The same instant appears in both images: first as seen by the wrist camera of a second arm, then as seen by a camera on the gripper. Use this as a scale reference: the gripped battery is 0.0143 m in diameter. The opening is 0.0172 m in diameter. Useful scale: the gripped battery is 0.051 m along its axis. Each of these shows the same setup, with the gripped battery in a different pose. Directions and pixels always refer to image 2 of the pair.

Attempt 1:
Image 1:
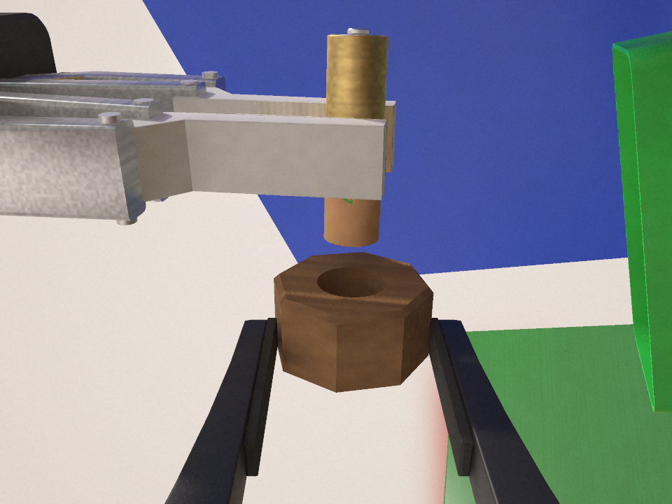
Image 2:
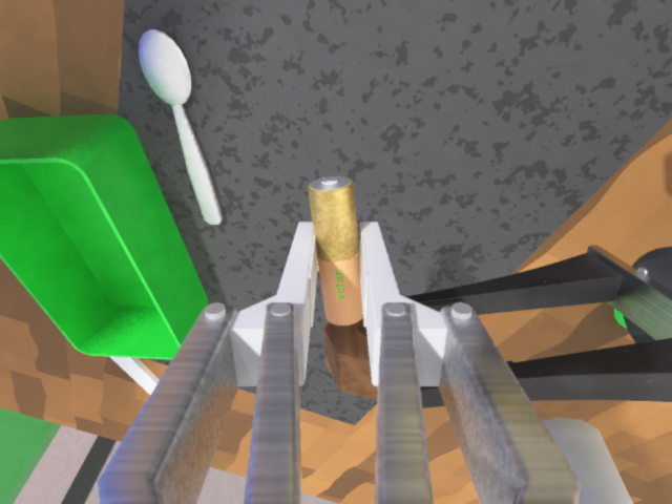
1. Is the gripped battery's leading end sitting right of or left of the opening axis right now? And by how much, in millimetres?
left, 12.1 mm
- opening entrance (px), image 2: x=378, y=323

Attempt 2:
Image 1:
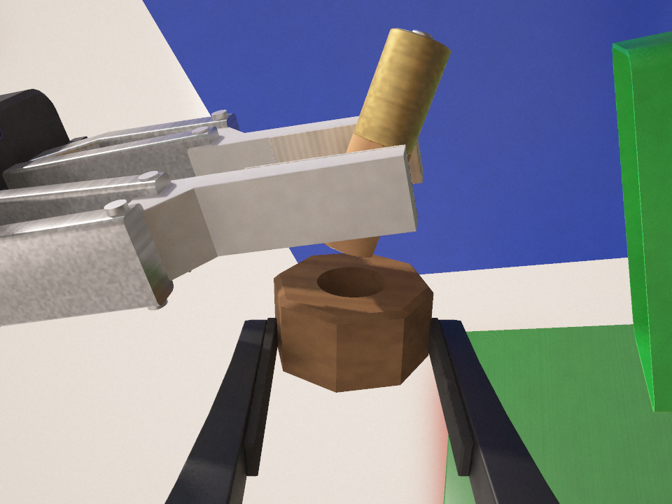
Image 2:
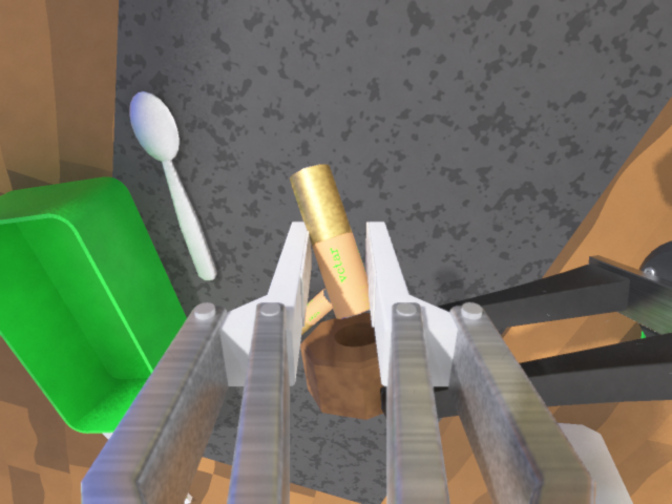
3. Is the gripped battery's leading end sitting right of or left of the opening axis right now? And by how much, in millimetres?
right, 0.3 mm
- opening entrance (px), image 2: x=359, y=334

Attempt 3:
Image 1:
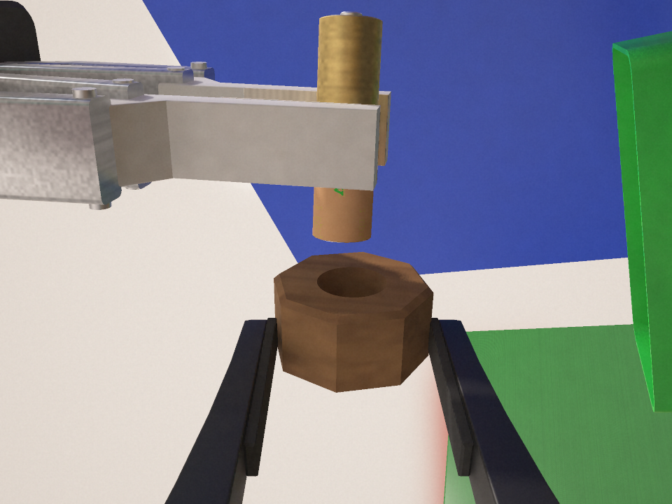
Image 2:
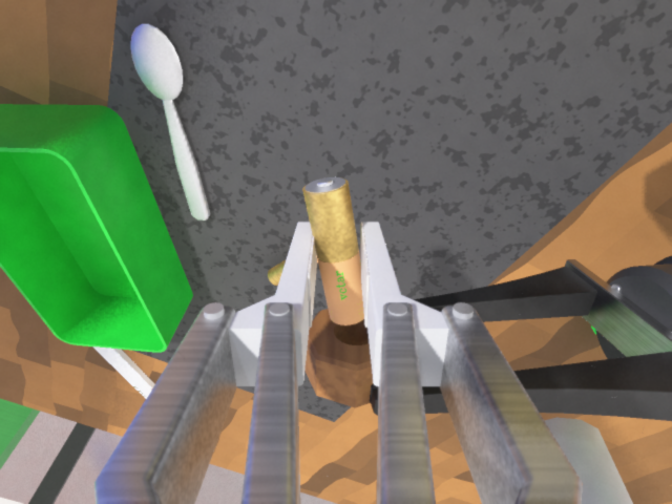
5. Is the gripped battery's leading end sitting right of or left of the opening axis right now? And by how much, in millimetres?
left, 2.7 mm
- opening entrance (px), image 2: x=356, y=330

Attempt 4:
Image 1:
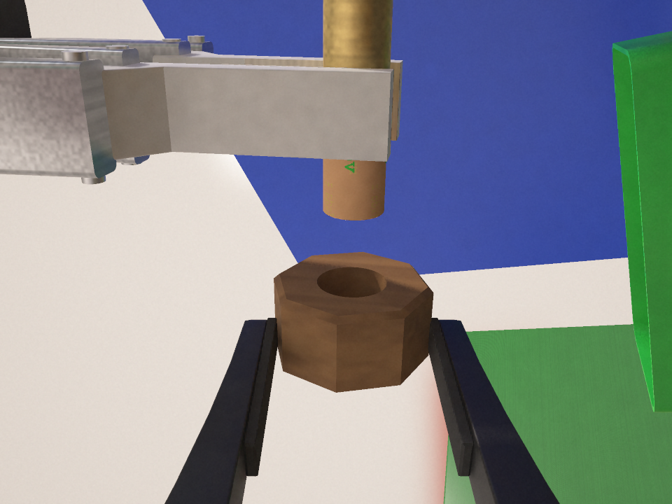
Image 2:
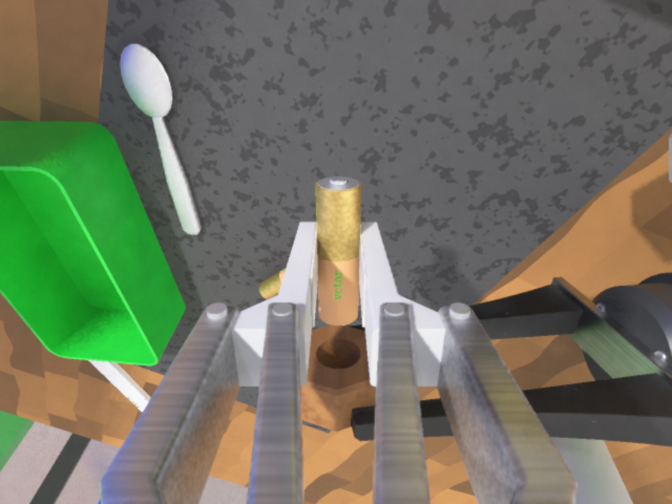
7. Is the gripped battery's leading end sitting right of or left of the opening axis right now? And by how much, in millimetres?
0.0 mm
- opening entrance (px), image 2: x=338, y=353

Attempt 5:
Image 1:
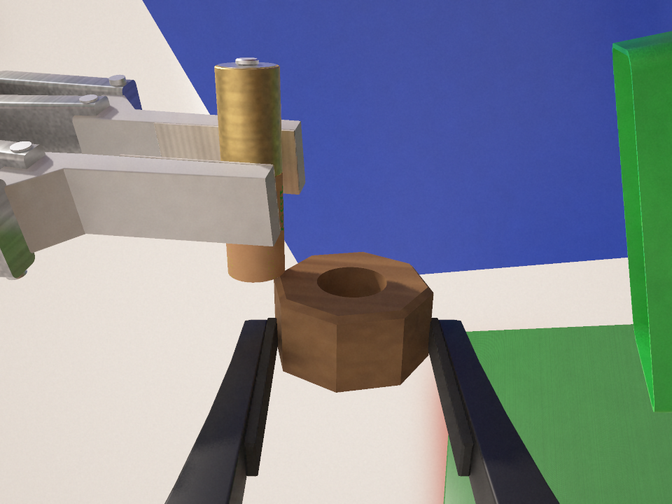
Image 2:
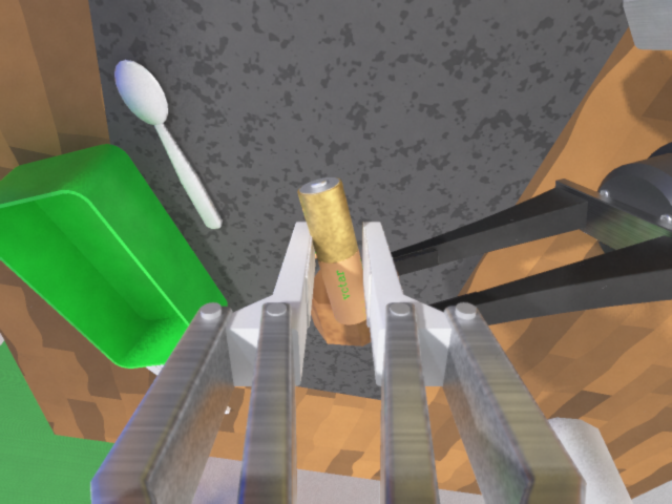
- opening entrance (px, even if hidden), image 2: x=351, y=278

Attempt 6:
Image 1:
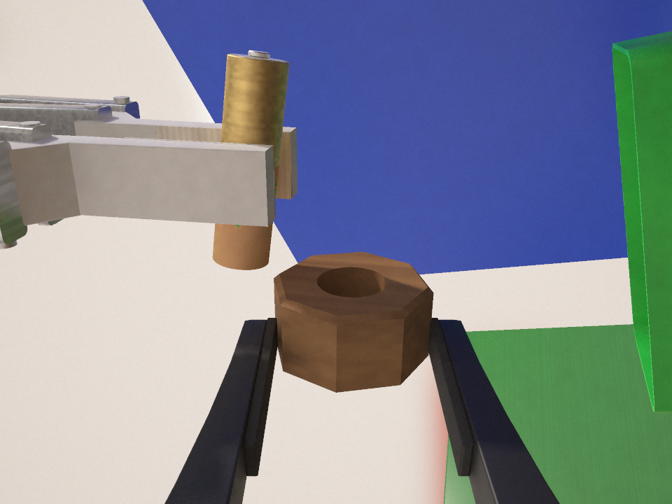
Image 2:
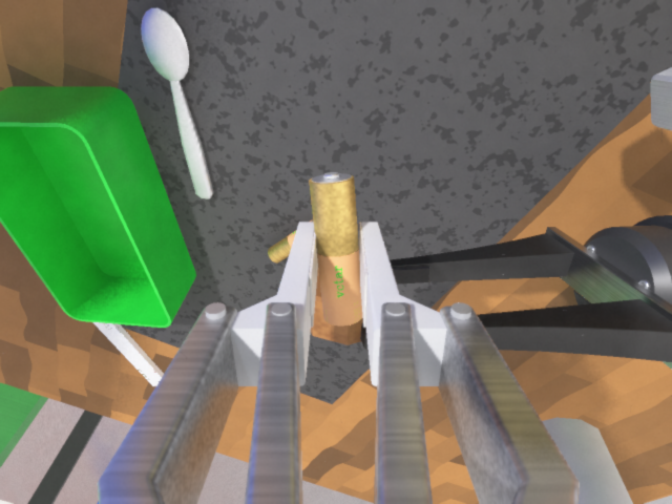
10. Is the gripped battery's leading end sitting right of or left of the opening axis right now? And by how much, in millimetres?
left, 1.8 mm
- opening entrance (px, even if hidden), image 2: x=348, y=277
